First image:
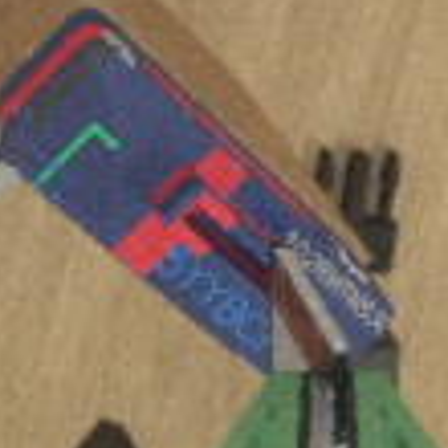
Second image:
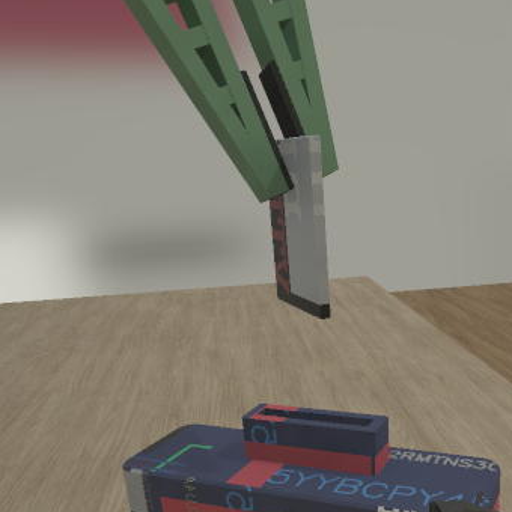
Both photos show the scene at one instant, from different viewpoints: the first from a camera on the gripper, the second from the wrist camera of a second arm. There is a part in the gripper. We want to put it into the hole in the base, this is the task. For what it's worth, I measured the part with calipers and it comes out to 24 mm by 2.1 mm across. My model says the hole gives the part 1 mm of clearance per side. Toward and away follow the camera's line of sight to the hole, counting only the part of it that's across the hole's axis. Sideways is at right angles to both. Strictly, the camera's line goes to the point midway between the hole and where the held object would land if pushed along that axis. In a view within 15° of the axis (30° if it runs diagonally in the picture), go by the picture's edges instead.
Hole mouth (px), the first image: (240, 257)
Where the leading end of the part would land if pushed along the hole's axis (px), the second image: (309, 413)
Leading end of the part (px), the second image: (302, 307)
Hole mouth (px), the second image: (314, 416)
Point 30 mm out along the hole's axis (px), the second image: (304, 275)

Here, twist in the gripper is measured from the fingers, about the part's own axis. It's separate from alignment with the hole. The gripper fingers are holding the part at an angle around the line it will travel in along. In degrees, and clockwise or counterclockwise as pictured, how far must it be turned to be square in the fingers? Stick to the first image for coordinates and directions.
1.6 degrees, counterclockwise
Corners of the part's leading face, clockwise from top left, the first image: (269, 240), (283, 239), (281, 377), (268, 379)
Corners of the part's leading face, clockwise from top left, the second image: (277, 299), (286, 297), (330, 318), (320, 319)
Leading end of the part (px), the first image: (275, 311)

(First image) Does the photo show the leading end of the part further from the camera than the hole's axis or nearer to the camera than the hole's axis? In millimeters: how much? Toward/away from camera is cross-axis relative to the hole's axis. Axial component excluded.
Nearer, 2.1 mm

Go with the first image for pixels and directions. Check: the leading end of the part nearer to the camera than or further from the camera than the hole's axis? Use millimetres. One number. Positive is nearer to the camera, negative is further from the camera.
2.1
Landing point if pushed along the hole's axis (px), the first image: (240, 246)
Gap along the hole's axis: 23.2 mm
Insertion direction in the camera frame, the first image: [-0.29, -0.40, 0.87]
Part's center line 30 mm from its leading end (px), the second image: (290, 150)

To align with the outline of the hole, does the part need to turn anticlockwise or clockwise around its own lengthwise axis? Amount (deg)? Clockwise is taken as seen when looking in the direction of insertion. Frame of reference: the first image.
Anticlockwise, 42.9°

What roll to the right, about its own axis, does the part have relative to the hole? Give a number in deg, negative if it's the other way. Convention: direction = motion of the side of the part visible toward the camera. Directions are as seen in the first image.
42.9
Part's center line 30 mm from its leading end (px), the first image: (334, 420)
